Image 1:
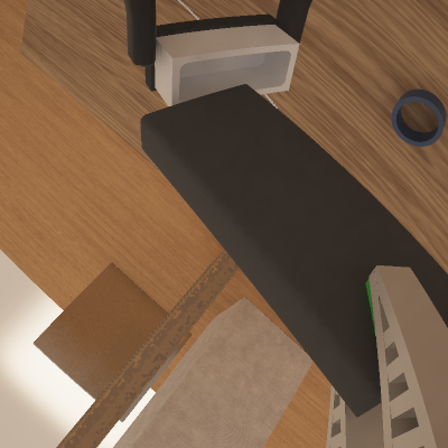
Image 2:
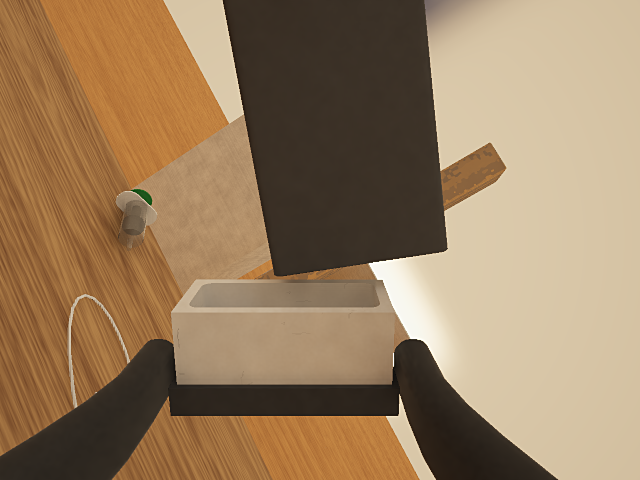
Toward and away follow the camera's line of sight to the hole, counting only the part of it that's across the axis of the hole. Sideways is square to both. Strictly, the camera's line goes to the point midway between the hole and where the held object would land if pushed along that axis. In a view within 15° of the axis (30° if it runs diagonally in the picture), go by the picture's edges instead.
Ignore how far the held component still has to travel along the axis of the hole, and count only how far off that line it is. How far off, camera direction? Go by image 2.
9.4 mm too far from the camera.

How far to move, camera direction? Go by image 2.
9.4 mm toward the camera.

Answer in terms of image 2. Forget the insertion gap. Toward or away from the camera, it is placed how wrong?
Too far away from the camera

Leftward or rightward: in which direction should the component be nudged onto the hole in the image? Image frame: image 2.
Leftward

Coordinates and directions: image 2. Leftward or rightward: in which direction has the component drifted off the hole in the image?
Rightward

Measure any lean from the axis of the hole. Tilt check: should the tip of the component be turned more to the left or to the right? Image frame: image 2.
left

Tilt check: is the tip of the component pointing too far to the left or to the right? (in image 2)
right

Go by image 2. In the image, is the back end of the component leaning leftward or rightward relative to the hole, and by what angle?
Leftward, 9°
